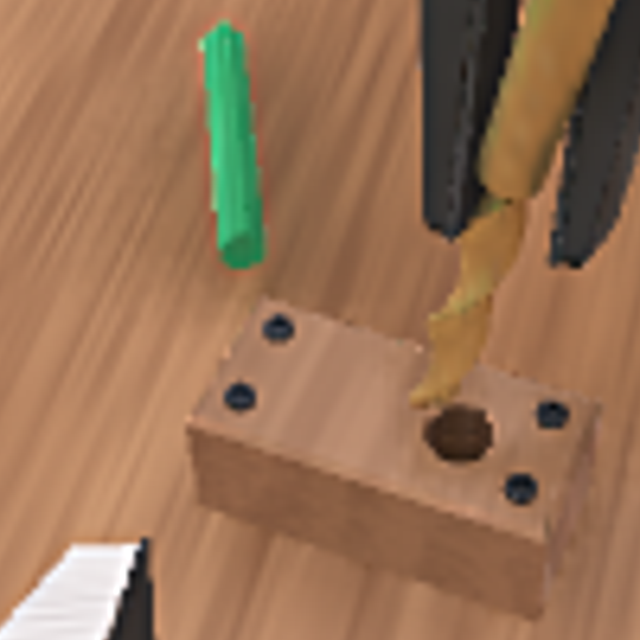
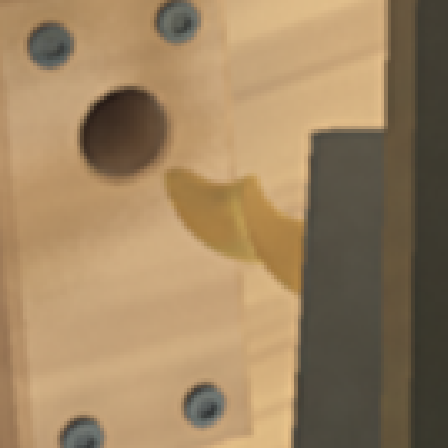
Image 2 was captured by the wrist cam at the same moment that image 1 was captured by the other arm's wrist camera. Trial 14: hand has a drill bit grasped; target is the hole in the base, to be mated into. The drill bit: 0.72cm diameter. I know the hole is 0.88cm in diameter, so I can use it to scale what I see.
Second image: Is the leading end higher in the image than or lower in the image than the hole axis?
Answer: lower

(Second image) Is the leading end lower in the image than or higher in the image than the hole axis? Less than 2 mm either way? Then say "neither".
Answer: lower

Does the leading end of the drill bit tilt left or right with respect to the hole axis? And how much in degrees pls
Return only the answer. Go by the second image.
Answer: 0.0 deg

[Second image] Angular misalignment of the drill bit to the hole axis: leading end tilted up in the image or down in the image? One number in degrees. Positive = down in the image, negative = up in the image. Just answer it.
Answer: 10.3

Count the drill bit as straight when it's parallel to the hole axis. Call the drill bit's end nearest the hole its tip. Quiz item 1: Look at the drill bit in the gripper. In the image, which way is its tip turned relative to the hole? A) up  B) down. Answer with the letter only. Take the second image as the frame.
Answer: B
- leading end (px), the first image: [434, 394]
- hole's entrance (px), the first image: [460, 432]
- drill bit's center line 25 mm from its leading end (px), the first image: [475, 275]
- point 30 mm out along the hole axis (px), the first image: [469, 280]
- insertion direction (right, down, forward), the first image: [0.04, 0.60, 0.80]
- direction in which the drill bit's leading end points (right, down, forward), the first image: [-0.12, 0.53, 0.84]
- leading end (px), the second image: [195, 193]
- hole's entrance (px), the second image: [125, 134]
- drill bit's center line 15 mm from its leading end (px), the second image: [261, 225]
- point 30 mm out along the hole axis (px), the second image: [251, 255]
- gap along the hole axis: 10 mm
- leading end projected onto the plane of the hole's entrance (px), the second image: [156, 155]
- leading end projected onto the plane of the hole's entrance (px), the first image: [432, 442]

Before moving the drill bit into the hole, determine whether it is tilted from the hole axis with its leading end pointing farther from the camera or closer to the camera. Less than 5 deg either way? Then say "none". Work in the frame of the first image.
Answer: none

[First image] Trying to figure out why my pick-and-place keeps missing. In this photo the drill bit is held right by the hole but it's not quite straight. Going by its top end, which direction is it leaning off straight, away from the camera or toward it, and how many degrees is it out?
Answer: Toward the camera, 3.9°

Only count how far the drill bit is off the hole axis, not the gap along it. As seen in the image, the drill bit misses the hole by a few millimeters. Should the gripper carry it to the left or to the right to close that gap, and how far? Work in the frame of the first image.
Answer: To the right, 3 mm
